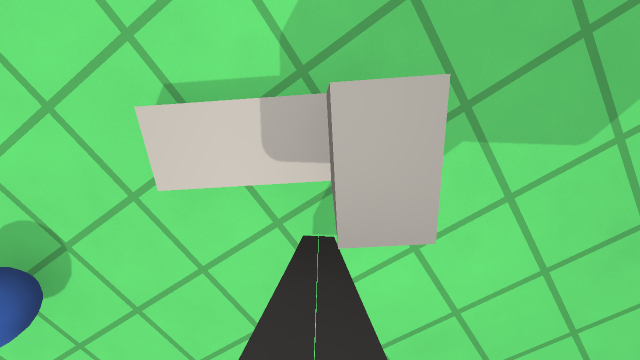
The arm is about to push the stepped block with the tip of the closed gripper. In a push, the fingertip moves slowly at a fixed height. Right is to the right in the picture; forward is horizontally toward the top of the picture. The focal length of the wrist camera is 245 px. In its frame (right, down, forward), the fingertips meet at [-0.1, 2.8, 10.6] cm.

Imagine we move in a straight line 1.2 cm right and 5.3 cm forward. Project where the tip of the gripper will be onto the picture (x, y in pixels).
[349, 117]

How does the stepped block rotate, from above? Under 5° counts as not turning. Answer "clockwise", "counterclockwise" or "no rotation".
counterclockwise

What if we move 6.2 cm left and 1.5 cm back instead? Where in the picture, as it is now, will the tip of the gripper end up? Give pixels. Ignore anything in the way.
[182, 271]

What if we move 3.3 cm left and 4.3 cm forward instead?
[232, 146]

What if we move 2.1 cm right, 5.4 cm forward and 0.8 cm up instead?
[379, 118]

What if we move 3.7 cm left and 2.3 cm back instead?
[239, 286]
